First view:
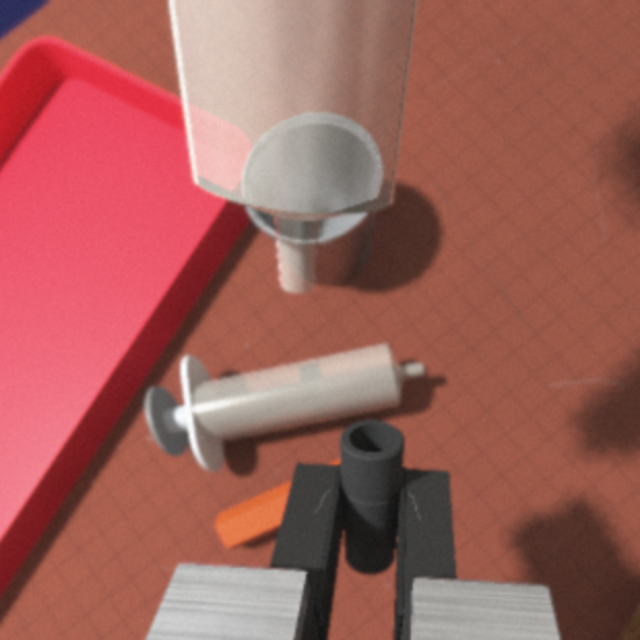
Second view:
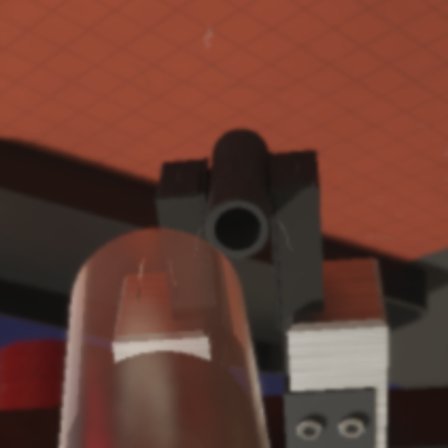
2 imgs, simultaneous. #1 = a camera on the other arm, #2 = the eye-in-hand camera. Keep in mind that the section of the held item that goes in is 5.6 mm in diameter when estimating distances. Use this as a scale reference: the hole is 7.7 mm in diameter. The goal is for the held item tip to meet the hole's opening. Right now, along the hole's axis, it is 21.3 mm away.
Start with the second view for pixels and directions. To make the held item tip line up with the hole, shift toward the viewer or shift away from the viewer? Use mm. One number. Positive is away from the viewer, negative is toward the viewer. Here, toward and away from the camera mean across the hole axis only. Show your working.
The second view: tip at (155, 267), hole at (237, 229)
The first view: tip at (297, 286), hole at (372, 437)
Let g be the gap along the axis, d the offset away from the second view's camera, and s the offset to the right in the second view
s ≈ -12.0 mm
In the second view it looks 5.7 mm out along the axis: 0.44 g + 0.9 d + 0.07 s = 5.7
In the first view it looks 20.6 mm out along the axis: 0.8 g - 0.58 d - 0.14 s = 20.6
Solving: g = 21.4 mm, d = -3.2 mm
=> +3.2

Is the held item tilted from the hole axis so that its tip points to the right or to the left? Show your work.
Tip at (155, 267)
30 mm back along its center line: (161, 380)
If it were straight, that would be at (137, 381)
The difference has a component of 23.8 px to the right
At about 8.09 px/mm, that's 23.8 / 8.09 = 2.9 mm
Its back end leans asin(2.9 / 30) = 6° that way, so its tip points to the left
=> Left
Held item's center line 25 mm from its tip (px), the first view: (296, 27)
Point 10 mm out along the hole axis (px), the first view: (373, 382)
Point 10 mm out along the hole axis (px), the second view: (236, 257)
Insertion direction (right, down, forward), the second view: [0.07, -0.61, 0.79]
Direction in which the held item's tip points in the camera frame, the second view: [-0.03, -0.61, 0.79]
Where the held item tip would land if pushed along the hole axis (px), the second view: (166, 204)
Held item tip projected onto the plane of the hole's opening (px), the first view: (309, 415)

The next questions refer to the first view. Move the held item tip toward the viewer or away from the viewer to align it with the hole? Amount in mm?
Toward, 6.8 mm

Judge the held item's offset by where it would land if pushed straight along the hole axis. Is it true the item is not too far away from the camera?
No
